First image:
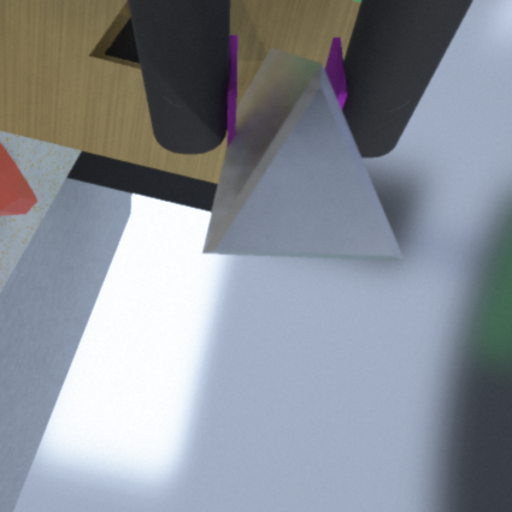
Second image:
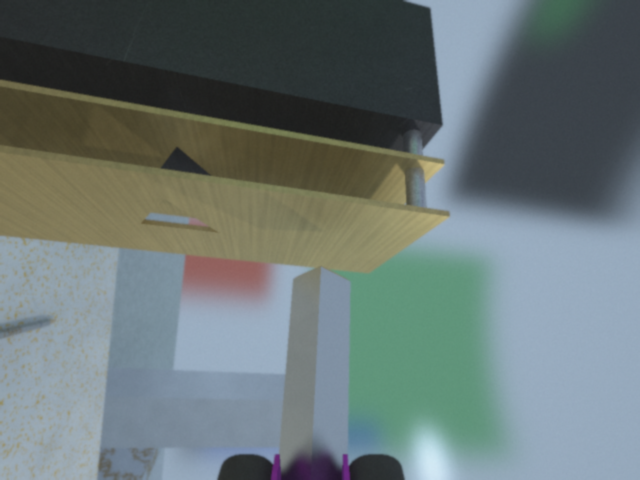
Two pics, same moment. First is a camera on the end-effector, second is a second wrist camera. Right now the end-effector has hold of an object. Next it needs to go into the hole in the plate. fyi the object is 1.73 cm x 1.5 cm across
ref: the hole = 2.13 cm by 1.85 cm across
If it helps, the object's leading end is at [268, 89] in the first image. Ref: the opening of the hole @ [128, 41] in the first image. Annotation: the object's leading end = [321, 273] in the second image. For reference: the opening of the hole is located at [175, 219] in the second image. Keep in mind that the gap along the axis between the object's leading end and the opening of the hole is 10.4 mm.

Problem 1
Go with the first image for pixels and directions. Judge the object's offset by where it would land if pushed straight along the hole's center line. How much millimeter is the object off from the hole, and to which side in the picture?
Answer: 39.4 mm to the right

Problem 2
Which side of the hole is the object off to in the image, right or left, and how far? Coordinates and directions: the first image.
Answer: Right, 39.4 mm

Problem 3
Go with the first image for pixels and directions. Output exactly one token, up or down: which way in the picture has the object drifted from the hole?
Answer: down

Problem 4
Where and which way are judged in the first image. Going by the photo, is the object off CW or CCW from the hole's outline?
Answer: It's off 12.3° CCW.

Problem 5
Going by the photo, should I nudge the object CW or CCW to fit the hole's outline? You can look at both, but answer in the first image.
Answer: Nudge it 12.3° CW.

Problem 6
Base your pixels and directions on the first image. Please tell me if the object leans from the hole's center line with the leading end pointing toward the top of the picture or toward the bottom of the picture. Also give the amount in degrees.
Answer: 0.0°

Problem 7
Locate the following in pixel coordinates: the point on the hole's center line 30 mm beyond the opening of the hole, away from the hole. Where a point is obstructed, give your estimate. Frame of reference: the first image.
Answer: [96, 41]

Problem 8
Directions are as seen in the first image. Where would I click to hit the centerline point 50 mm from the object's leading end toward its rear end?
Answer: [278, 115]

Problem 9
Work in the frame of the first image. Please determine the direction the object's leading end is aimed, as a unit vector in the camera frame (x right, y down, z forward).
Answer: [0.05, -0.47, 0.88]

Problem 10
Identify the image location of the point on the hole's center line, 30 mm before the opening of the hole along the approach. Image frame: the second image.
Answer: [149, 336]

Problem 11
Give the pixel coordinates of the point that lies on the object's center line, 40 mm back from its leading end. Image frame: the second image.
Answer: [313, 433]

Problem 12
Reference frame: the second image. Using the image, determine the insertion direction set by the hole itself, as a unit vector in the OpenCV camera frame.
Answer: [0.05, -0.94, 0.34]

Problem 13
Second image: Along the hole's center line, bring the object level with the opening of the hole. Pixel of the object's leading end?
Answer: [323, 240]

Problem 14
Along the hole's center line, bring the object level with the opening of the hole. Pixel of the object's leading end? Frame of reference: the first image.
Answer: [267, 86]

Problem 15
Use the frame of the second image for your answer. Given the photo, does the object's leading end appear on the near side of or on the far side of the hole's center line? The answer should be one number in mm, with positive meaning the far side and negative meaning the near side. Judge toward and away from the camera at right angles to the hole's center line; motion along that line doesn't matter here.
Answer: 0.2

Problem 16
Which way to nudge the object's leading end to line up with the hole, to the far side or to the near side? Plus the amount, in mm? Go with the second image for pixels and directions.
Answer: Near side, 0.2 mm
